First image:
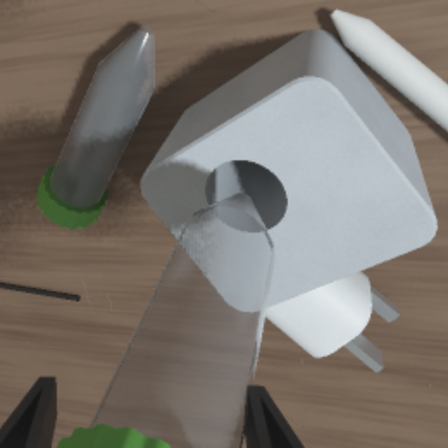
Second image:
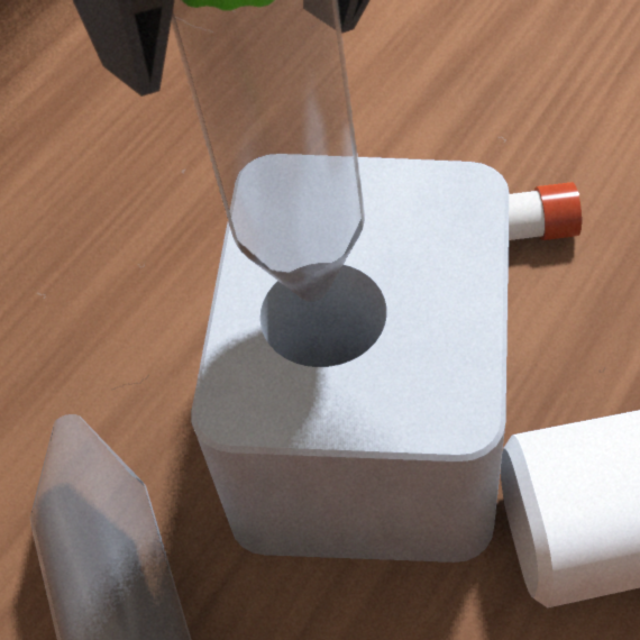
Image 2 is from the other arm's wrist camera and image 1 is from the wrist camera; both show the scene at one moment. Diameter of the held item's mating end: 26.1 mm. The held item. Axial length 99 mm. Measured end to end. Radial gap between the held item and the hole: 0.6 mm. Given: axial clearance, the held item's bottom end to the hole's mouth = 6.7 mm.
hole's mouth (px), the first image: (245, 196)
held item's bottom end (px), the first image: (242, 201)
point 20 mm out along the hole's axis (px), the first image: (234, 235)
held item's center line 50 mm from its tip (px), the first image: (203, 321)
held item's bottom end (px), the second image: (312, 289)
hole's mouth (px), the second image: (323, 313)
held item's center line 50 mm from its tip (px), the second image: (278, 122)
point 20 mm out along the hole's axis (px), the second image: (315, 258)
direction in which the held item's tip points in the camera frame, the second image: [0.00, 0.57, 0.82]
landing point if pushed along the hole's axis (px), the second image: (315, 306)
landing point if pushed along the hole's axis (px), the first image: (245, 190)
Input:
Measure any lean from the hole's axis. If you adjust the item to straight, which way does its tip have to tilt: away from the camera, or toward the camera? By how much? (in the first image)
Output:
Toward the camera, 2 degrees
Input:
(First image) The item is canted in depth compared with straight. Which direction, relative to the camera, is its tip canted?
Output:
Away from the camera
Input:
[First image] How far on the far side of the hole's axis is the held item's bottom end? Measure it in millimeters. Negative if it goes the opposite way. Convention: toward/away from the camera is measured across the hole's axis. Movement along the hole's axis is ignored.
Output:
-2.5
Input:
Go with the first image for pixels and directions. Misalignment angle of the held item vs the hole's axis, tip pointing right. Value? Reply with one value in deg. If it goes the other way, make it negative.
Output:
1
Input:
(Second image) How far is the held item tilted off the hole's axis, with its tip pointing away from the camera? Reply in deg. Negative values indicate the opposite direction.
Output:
-1
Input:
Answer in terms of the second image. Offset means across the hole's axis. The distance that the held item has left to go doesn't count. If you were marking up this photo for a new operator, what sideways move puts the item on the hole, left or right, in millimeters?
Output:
Right, 1.5 mm
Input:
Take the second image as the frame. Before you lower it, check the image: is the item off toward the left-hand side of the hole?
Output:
Yes
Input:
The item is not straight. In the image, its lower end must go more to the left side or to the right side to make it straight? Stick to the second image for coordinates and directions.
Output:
left
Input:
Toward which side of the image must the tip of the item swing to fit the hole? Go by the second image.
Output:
Left
